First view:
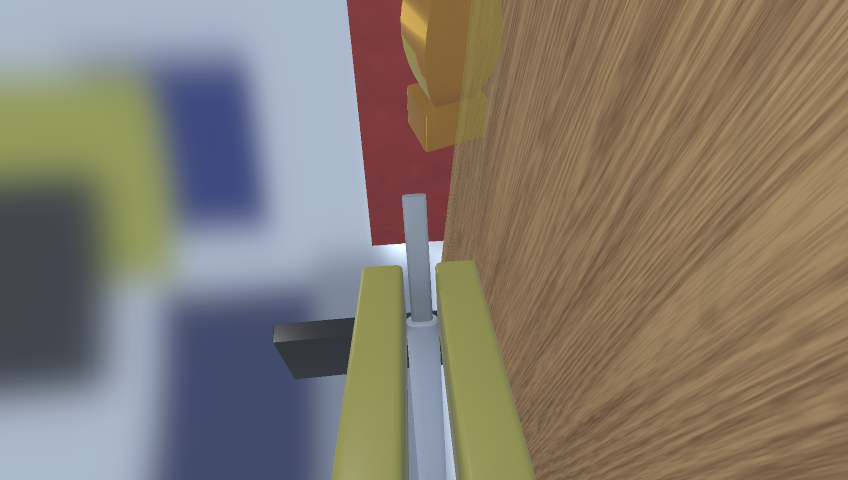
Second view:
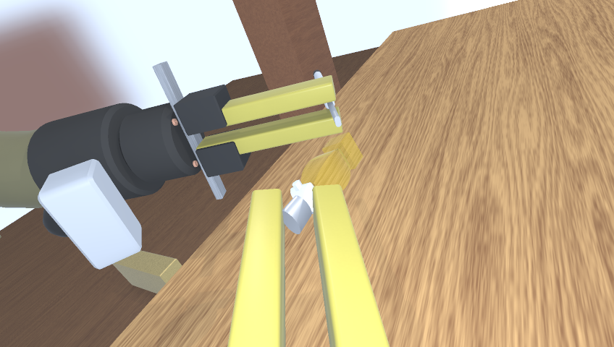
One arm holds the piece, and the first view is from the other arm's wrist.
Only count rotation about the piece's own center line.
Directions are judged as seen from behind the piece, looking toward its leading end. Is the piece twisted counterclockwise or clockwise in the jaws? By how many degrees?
counterclockwise, 34°
